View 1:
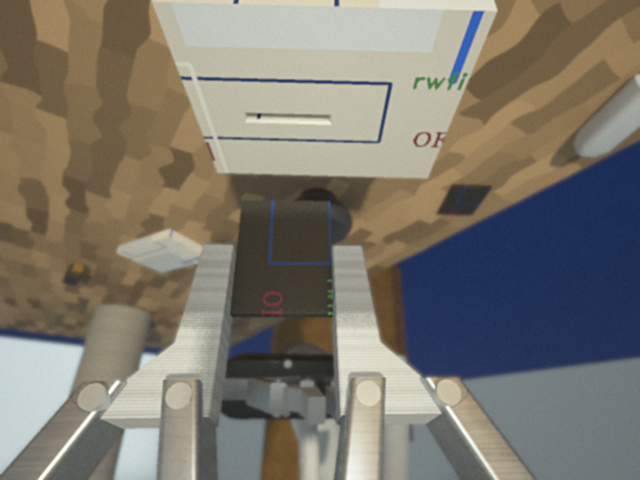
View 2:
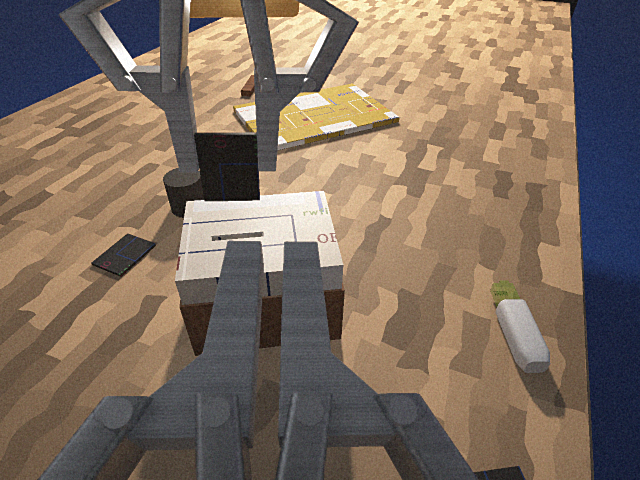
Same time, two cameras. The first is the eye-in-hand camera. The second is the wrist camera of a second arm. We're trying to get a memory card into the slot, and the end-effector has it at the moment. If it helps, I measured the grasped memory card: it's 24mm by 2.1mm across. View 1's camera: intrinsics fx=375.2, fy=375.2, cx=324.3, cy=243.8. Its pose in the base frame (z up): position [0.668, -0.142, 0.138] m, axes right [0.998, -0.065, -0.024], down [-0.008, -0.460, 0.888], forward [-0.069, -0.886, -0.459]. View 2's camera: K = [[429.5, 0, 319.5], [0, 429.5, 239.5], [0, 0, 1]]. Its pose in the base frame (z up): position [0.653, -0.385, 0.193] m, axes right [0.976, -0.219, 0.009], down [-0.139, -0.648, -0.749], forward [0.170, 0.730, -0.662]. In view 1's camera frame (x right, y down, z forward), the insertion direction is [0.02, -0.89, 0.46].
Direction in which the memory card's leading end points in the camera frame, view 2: [-0.05, 0.75, 0.66]
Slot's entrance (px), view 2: (237, 236)
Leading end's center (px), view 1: (286, 202)
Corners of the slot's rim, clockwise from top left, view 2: (211, 236), (262, 232), (262, 235), (211, 240)
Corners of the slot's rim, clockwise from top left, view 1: (245, 114), (329, 116), (329, 123), (246, 120)

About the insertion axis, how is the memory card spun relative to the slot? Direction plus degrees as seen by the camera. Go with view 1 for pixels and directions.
CW 2.3°

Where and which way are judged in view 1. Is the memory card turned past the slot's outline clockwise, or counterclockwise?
clockwise

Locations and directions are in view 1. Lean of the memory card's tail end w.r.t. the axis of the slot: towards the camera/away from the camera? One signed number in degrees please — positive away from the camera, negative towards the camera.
-0.4

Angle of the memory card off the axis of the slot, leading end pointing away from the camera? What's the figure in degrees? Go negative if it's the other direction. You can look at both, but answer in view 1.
+0.4
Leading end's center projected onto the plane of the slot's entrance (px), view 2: (239, 243)
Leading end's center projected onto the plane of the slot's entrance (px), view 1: (292, 132)
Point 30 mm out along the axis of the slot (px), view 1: (279, 204)
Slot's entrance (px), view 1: (287, 118)

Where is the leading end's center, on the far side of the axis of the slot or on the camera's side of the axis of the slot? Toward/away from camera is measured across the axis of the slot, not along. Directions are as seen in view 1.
Far side
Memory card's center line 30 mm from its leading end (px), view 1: (282, 308)
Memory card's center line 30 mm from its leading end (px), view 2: (226, 138)
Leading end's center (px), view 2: (232, 200)
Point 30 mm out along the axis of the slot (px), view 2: (229, 185)
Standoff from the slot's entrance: 25.7 mm

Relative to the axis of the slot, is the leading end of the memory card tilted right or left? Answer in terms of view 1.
Left

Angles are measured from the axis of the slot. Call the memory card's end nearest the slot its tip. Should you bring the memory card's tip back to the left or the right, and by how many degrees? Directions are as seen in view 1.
The right, 2.3°
